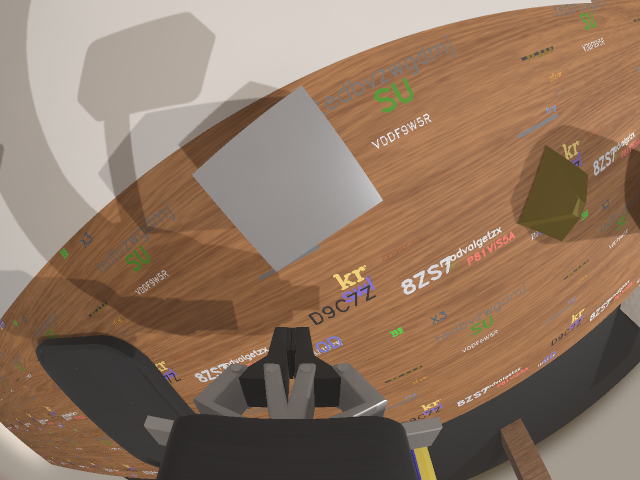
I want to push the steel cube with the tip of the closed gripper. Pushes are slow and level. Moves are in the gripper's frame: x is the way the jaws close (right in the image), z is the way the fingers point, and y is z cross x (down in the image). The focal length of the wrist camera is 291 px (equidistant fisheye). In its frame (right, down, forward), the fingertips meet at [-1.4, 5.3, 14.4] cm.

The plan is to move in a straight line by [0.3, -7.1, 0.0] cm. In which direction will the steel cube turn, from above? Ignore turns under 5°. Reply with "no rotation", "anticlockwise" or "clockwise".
clockwise
